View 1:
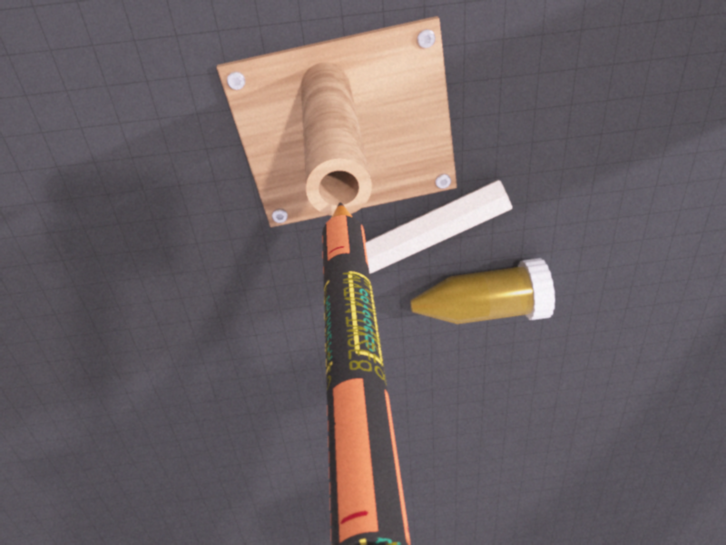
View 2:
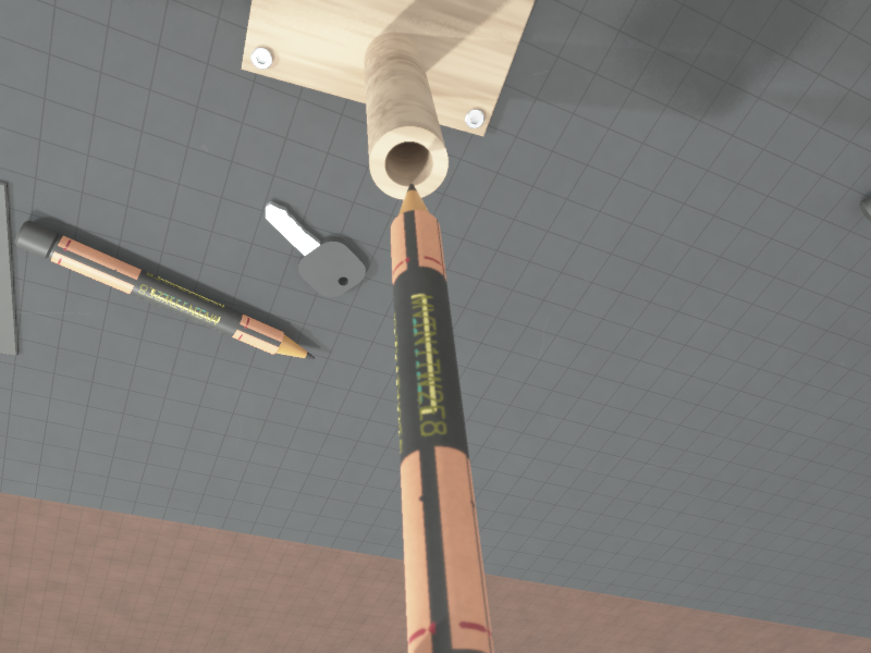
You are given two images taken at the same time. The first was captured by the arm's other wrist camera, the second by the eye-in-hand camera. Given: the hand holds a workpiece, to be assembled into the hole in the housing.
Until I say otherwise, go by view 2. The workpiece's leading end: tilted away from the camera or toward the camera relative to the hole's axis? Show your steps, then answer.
Leading end at [411, 185]
50 mm back along its center line: [425, 349]
If it were straight, that would be at [433, 324]
The difference has a component of 23.8 px away from the camera
At about 4.66 px/mm, that's 23.8 / 4.66 = 5.1 mm
Its back end leans asin(5.1 / 50) = 6° that way, so its leading end points toward the camera
Final answer: toward

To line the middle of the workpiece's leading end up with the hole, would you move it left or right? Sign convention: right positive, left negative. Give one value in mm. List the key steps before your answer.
Leading end at [411, 185], hole at [409, 164]
Gap along the axis ≈ 9.2 mm
Pushed straight in, it lands at [408, 167]
Its miss has a component of 0.8 px left
Scale that way ≈ 4.35 px/mm
Offset = 0.8 / 4.35 = 0.2 mm
Final answer: 0.2

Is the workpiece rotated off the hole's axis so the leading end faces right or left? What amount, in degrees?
right, 2 degrees

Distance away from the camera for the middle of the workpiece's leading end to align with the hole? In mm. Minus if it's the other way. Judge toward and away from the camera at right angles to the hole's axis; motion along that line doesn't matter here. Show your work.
View 2: leading end at [411, 185], hole at [409, 164]
View 1: leading end at [340, 203], hole at [339, 188]
Let g be the gap along the axis, d the offset away from view 2's camera, and s the offset to the right in view 2
s ≈ -0.2 mm
In view 2 it looks 4.6 mm out along the axis: 0.43 g + 0.9 d = 4.6
In view 1 it looks 4.1 mm out along the axis: 0.51 g - 0.74 d + 0.43 s = 4.1
Solving: g = 9.2 mm, d = 0.7 mm
Final answer: -0.7

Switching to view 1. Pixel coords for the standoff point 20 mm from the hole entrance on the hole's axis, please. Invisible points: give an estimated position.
[344, 228]

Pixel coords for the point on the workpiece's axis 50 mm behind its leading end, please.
[350, 315]

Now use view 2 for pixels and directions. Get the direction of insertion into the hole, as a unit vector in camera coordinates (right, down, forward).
[-0.10, -0.61, 0.78]

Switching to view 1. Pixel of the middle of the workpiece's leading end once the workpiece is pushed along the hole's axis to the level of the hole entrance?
[338, 186]
